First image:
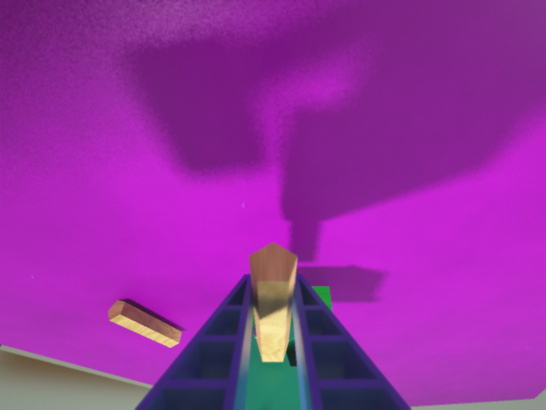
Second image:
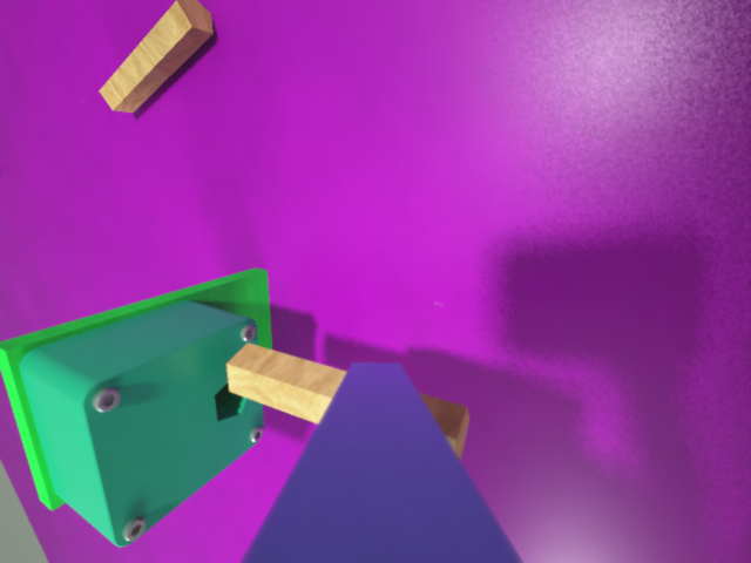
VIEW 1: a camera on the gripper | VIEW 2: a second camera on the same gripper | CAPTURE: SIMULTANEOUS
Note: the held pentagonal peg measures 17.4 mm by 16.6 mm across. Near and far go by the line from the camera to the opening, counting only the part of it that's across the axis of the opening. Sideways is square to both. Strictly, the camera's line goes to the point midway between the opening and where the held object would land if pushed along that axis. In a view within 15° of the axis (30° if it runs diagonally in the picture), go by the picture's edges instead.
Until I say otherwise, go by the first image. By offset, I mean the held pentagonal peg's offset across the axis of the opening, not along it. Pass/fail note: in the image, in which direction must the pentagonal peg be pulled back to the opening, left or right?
Right

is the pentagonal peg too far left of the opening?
yes

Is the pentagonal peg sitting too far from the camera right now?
No

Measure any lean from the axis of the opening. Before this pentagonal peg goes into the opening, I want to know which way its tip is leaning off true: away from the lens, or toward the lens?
Toward the lens
